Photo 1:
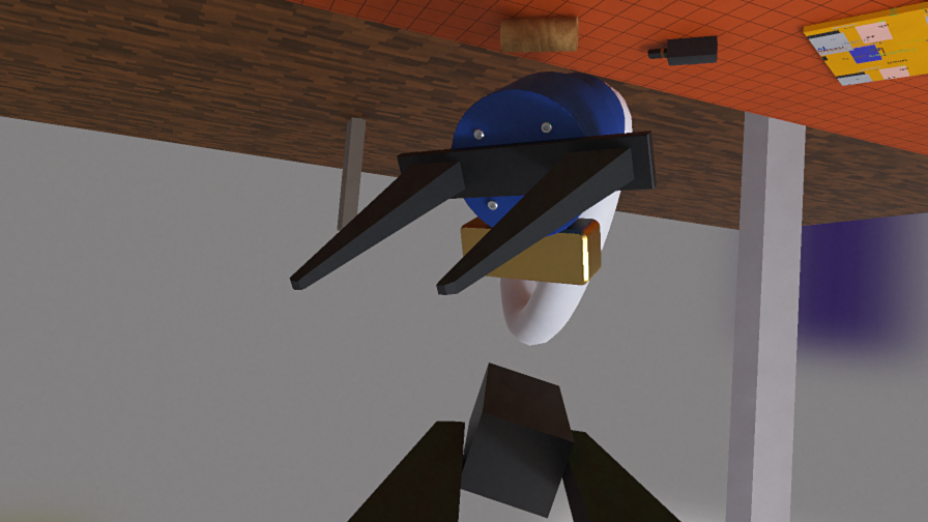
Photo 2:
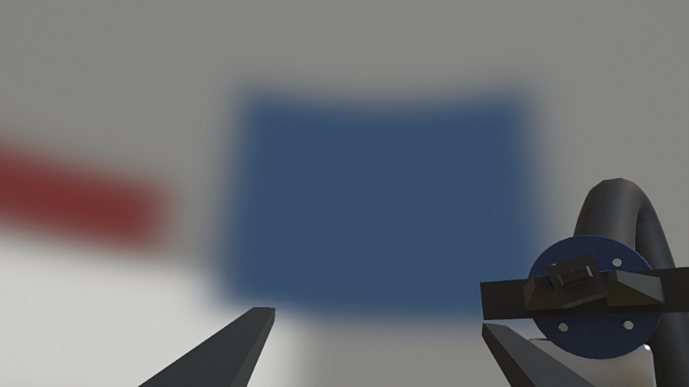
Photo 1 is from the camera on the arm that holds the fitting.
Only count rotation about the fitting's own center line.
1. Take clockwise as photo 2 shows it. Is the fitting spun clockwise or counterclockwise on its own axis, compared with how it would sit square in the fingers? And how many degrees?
13.9 degrees counterclockwise
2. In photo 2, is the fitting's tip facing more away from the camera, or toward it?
Toward
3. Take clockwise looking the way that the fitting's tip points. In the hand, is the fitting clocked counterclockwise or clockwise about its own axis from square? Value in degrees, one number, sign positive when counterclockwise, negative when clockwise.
-13.9
